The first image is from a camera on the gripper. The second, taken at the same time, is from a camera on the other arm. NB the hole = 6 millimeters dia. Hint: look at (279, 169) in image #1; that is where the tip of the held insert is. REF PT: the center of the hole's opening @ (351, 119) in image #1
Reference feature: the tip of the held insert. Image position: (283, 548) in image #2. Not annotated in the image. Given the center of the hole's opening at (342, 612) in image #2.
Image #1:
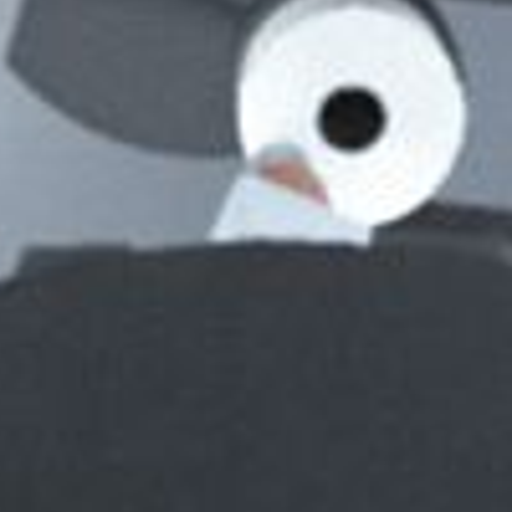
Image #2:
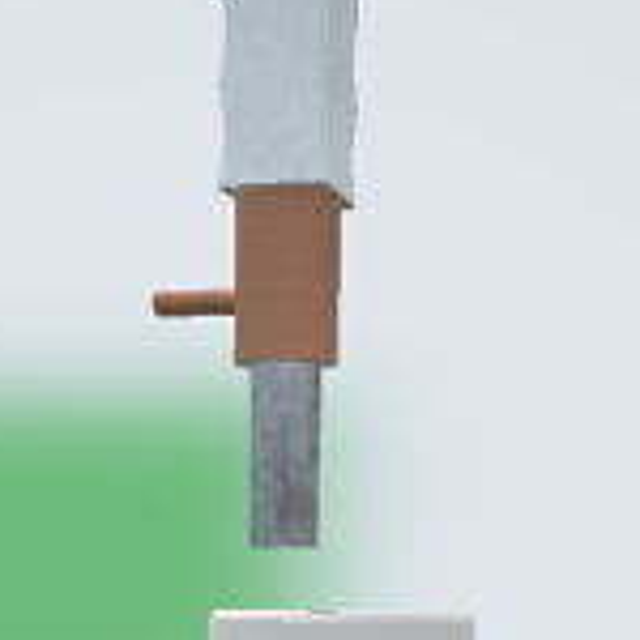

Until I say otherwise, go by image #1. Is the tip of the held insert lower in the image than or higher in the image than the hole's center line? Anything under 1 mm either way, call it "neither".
lower

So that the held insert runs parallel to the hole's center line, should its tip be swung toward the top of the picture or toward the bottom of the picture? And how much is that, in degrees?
0 degrees

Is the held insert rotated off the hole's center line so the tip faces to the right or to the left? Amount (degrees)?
0 degrees
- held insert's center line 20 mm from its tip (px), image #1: (283, 226)
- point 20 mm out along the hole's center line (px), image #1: (363, 169)
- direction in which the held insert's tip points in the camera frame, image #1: [0.06, -0.29, 0.96]
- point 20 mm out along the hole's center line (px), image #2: (346, 342)
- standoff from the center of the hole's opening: 5 mm
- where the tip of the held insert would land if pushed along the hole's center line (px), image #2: (282, 609)
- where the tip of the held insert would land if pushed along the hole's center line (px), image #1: (279, 157)
